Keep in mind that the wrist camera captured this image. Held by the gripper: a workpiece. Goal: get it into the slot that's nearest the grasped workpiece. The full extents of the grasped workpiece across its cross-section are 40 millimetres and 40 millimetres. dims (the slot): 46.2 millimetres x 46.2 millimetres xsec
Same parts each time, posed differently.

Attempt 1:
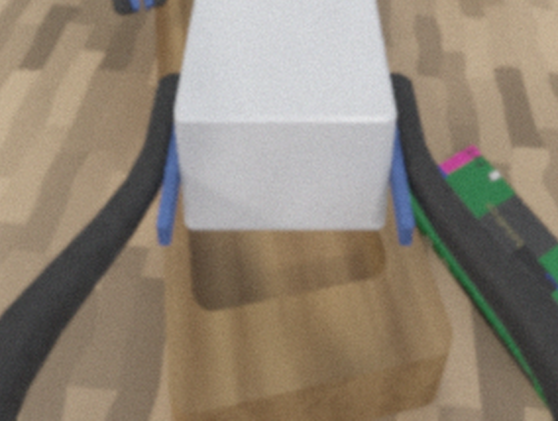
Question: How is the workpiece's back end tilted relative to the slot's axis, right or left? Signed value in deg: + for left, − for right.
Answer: +2

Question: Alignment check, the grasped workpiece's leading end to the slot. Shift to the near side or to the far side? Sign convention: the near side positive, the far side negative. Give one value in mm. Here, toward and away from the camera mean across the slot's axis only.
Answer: -7
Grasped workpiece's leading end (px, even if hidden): [285, 143]
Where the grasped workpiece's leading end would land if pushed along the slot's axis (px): [281, 226]

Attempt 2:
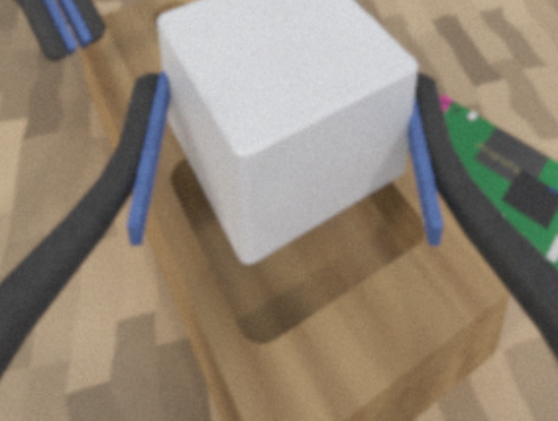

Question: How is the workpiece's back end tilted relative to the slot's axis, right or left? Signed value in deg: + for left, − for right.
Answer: 0

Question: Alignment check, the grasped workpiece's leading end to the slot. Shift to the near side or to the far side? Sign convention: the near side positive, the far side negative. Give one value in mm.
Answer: +1
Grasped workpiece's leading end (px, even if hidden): [282, 143]
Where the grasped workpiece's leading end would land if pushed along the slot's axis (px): [282, 195]

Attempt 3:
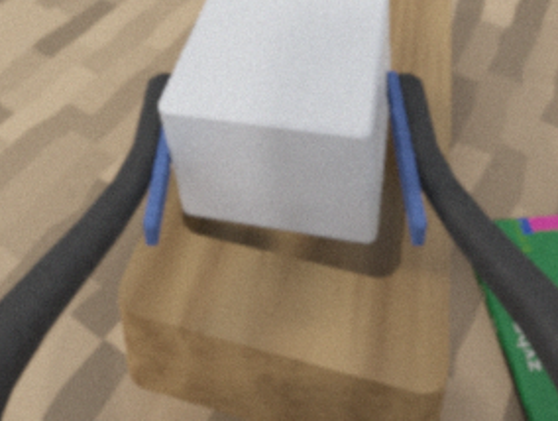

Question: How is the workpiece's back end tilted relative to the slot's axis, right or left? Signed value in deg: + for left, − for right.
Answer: +5

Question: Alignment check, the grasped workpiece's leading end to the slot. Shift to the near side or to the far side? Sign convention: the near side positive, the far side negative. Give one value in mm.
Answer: -1
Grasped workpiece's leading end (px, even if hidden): [294, 142]
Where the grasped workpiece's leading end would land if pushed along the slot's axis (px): [294, 164]

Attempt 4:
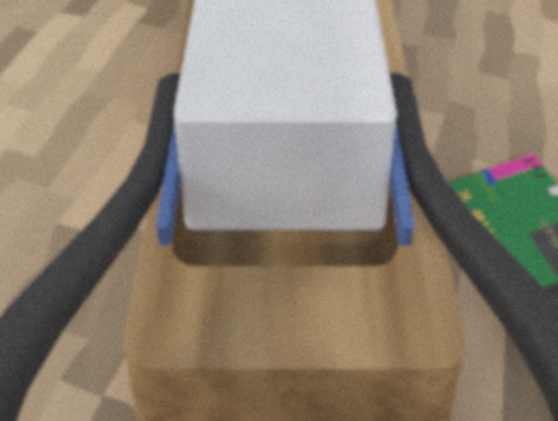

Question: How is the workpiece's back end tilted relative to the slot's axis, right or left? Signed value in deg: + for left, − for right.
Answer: 0

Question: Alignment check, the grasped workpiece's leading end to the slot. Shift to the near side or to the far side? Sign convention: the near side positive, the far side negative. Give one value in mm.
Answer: 0
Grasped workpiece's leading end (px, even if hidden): [285, 143]
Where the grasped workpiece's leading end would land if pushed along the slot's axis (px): [285, 161]

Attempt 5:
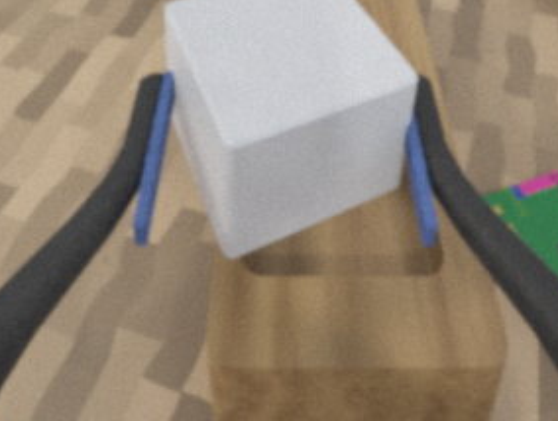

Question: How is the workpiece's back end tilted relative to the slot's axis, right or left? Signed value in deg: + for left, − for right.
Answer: -3

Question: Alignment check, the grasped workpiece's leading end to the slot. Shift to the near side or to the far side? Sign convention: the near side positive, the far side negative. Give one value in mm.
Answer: -10
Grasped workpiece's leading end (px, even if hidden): [278, 144]
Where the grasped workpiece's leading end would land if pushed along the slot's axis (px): [278, 214]

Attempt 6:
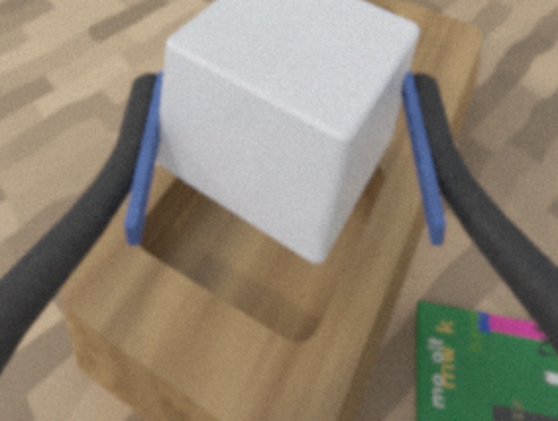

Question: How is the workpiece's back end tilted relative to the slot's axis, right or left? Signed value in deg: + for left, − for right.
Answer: -8

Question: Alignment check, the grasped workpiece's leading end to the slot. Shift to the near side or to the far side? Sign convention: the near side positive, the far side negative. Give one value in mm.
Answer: -2
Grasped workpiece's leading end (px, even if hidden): [279, 147]
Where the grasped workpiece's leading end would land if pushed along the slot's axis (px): [280, 212]

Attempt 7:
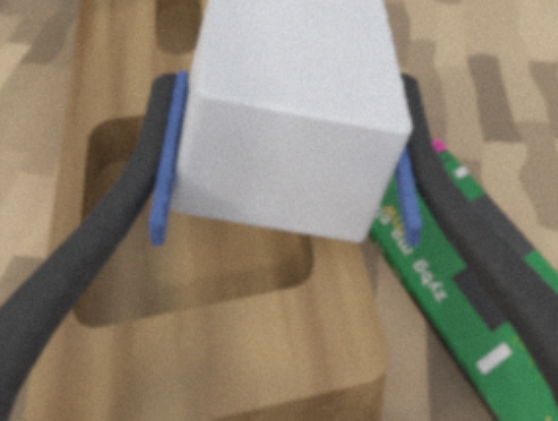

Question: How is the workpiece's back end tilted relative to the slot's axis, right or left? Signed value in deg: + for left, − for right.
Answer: -14

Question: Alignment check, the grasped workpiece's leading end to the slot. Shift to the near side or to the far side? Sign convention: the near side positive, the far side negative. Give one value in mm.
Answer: +6
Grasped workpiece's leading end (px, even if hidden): [269, 144]
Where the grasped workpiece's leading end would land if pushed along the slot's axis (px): [269, 161]

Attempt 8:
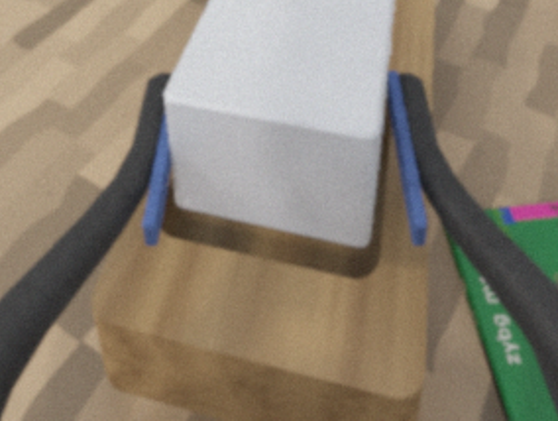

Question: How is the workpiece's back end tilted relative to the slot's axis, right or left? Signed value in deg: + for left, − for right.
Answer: 0

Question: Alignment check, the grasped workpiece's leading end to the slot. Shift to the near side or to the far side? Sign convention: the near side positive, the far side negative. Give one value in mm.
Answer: 0
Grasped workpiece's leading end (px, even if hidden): [289, 143]
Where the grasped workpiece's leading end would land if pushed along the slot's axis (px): [289, 156]
